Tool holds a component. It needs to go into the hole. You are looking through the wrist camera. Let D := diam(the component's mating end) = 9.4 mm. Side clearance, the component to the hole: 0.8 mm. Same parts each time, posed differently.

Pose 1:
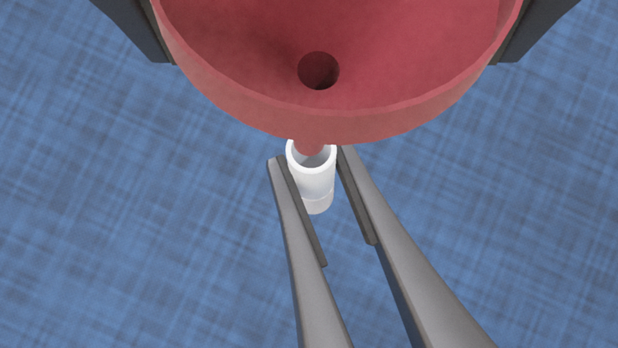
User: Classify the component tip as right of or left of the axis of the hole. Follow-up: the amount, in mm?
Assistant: 0.4 mm left
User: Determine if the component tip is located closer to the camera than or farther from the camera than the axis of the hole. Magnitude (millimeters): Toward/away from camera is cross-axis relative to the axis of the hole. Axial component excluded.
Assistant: 5.1 mm closer
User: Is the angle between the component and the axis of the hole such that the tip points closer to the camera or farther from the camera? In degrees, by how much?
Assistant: 0°
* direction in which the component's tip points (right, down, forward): [-0.05, 0.30, 0.95]

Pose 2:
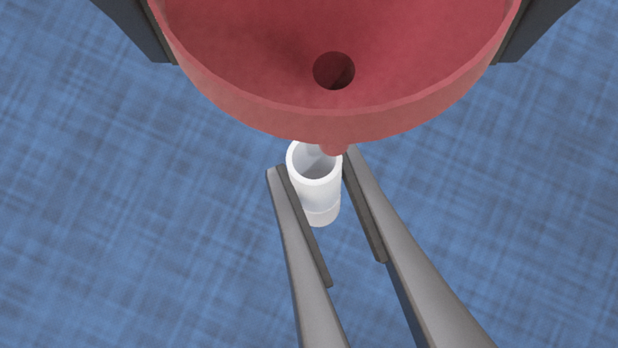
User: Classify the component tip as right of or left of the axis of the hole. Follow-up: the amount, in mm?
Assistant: 4.9 mm right
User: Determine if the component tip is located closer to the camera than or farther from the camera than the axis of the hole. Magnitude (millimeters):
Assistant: 2.4 mm farther
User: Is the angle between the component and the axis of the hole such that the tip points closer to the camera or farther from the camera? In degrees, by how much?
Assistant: 0°
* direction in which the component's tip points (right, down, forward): [0.03, 0.30, 0.95]

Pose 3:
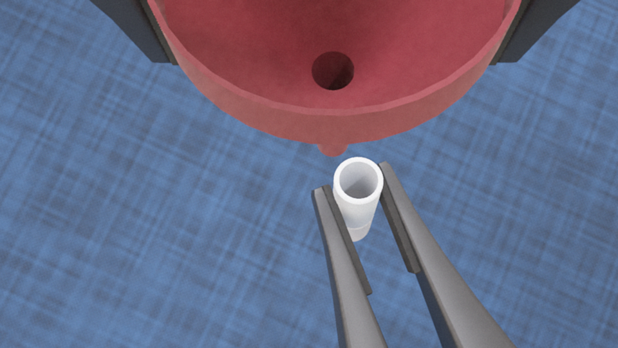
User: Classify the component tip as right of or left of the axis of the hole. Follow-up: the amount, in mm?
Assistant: 7.7 mm left
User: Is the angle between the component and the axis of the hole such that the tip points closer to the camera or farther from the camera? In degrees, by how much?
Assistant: 2° farther
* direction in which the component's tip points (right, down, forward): [0.03, 0.30, 0.95]

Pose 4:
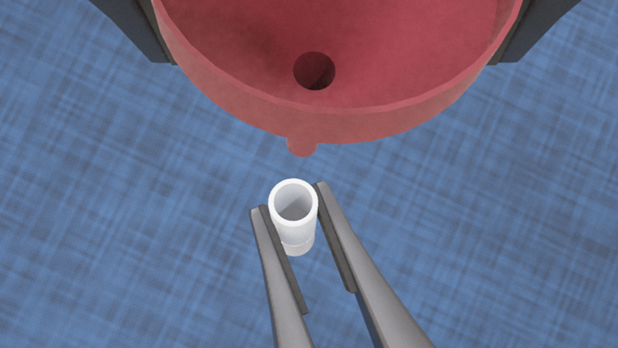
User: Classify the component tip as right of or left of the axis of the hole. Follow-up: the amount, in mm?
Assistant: 2.6 mm right
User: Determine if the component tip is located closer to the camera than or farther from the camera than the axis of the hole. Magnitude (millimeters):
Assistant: 6.8 mm farther
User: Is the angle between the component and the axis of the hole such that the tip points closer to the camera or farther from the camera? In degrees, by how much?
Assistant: 0°
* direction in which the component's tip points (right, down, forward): [-0.07, 0.30, 0.95]

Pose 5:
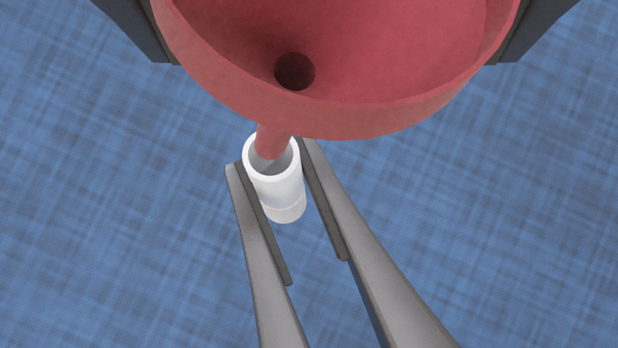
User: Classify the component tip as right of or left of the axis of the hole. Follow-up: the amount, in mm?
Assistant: 0.4 mm right
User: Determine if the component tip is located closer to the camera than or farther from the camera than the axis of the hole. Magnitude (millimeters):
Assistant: 1.4 mm farther
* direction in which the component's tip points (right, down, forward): [-0.18, 0.32, 0.93]

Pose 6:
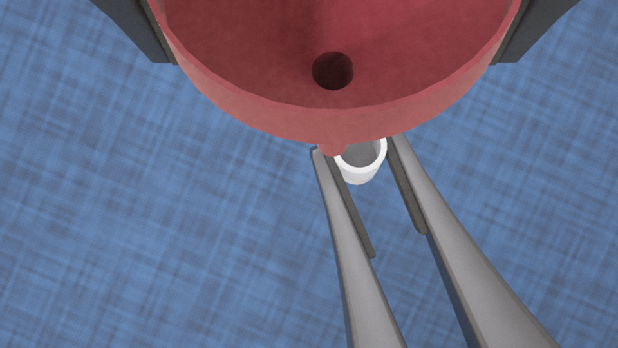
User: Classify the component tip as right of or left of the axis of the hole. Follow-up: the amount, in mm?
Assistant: 6.5 mm left
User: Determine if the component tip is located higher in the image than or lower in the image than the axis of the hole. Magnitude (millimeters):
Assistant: 0.0 mm
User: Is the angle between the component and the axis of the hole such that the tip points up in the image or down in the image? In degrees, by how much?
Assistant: 12° down
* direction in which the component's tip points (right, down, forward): [0.03, 0.30, 0.95]
